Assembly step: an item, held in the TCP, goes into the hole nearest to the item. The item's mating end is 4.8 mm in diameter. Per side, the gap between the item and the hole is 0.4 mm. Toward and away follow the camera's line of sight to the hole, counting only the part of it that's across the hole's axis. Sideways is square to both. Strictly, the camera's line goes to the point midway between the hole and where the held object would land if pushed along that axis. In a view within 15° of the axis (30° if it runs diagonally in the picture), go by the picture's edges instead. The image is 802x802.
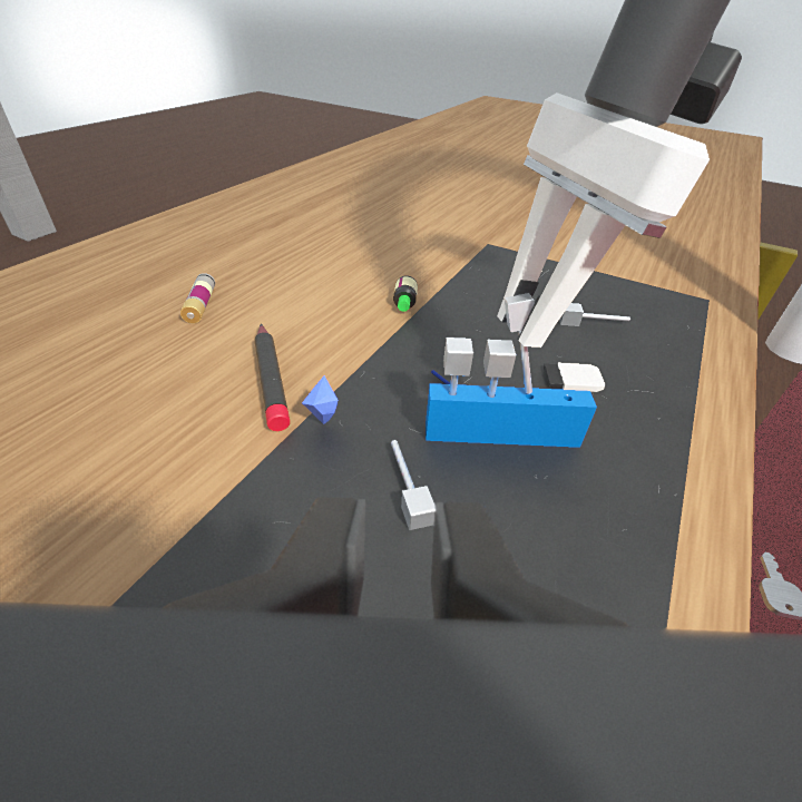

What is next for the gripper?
Swing the item's tail end 19° right and 9° toward the camera, pivoting on its tip. Move the item 1.4 mm right. Then guide it straight in.
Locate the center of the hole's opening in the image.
[529, 396]
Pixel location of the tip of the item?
[528, 391]
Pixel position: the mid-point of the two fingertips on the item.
[518, 331]
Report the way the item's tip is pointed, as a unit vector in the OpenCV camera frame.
[0.21, 0.88, 0.43]
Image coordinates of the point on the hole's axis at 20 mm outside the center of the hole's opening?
[536, 373]
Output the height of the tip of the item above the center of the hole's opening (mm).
3.0 mm
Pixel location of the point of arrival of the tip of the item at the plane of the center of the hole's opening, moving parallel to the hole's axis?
[527, 395]
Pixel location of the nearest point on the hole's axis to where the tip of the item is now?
[530, 392]
